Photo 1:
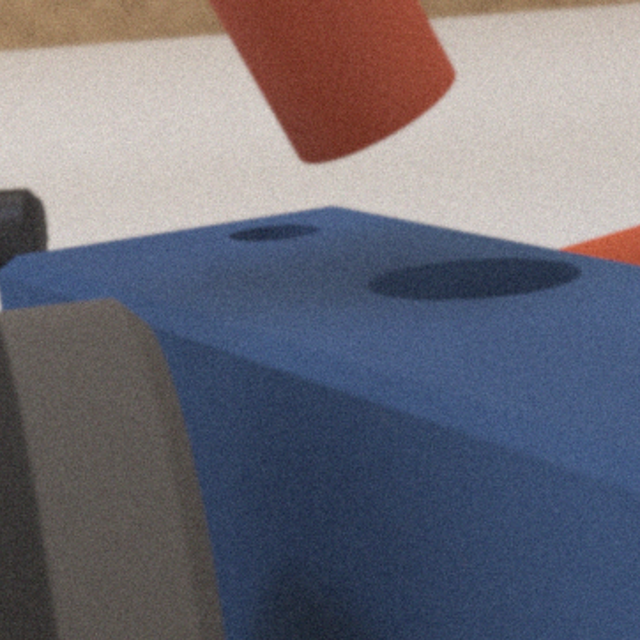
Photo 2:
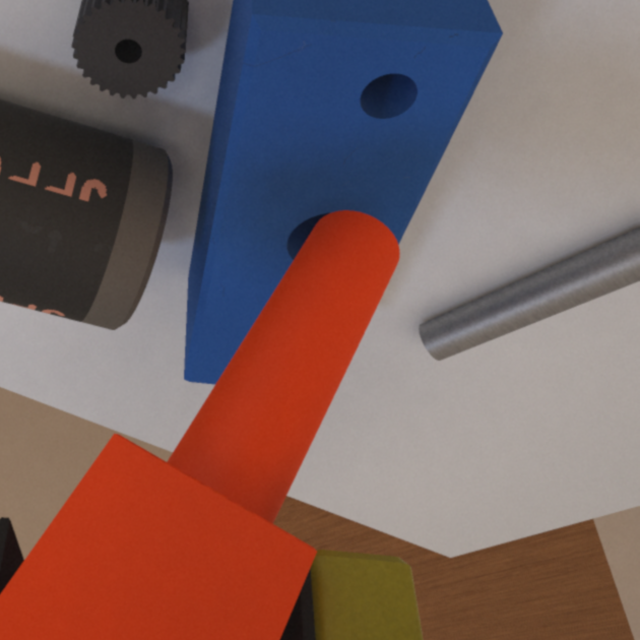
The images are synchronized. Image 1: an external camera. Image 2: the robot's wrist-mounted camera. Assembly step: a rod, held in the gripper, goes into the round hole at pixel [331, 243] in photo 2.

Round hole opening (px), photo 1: [473, 278]
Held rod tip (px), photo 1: [376, 114]
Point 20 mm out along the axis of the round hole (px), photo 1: [461, 75]
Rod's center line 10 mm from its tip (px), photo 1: [330, 31]
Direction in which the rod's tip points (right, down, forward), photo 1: [0.48, 0.79, 0.38]
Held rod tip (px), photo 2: [354, 246]
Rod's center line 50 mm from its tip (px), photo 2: [258, 421]
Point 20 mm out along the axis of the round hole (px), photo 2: [340, 309]
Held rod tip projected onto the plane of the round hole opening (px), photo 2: [346, 196]
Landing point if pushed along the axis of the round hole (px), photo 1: [387, 260]
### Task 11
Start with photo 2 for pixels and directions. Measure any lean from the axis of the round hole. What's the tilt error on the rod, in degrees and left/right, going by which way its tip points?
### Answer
24° right
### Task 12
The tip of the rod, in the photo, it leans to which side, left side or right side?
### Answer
right
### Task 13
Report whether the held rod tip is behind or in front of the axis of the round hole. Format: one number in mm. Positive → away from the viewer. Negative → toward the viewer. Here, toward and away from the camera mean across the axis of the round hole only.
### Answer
-15.0
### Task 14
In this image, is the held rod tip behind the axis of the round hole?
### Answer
No
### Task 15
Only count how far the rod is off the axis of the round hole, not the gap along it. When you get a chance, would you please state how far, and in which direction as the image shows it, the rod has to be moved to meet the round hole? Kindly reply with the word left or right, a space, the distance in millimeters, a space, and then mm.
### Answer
left 4.8 mm
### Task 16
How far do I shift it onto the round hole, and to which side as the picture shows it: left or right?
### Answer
4.8 mm to the left
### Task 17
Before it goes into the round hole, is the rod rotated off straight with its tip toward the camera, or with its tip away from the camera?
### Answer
It's rotated with its tip away from the camera.
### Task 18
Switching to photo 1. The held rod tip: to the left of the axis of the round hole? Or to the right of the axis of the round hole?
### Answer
Left
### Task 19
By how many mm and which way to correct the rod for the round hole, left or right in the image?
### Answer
8.7 mm right
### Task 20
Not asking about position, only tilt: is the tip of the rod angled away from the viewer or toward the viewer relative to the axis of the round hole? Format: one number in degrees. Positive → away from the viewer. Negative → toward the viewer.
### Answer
12
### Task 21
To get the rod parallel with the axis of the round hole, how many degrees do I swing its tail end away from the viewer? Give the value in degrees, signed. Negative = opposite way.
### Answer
12
